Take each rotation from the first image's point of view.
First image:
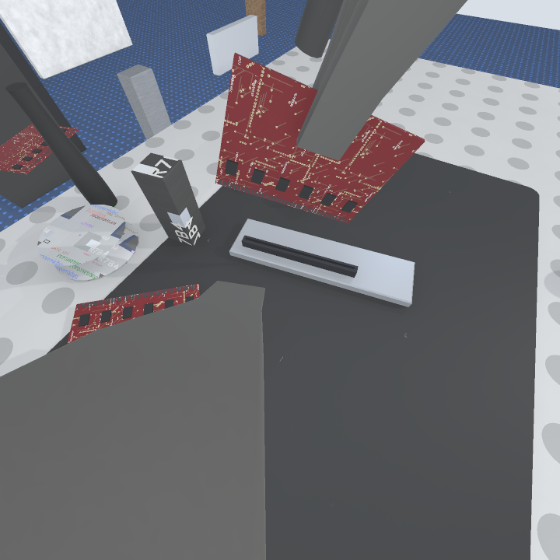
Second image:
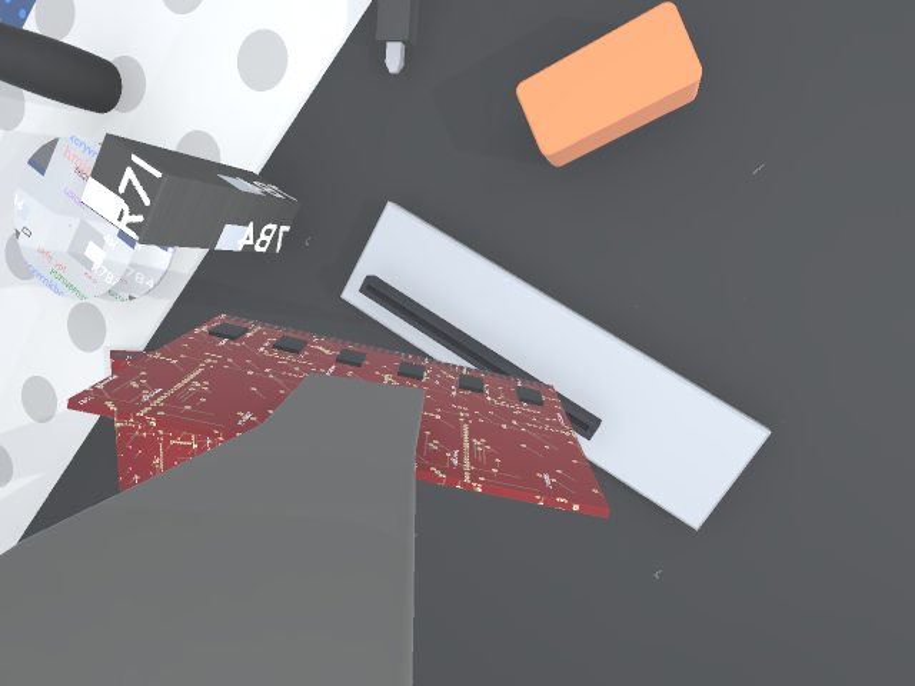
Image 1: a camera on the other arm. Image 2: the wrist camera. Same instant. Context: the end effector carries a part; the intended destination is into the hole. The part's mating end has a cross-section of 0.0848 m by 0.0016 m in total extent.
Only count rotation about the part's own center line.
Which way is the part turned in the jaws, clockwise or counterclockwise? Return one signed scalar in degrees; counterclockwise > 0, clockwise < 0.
-4

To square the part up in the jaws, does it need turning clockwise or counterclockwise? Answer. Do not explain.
Counterclockwise
